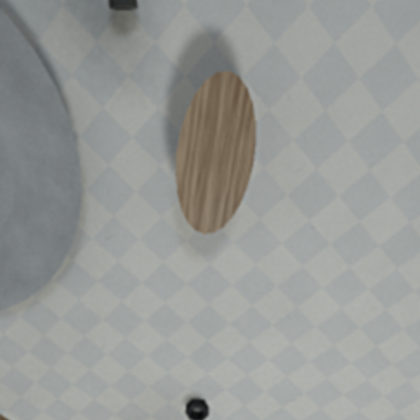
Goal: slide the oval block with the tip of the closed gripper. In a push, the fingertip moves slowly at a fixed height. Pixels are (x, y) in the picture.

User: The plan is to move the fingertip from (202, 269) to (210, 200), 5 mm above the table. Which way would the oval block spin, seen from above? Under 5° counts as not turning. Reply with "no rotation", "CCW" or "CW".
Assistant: no rotation

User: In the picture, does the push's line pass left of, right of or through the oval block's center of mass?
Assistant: Through it

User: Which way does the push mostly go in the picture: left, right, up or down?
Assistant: up
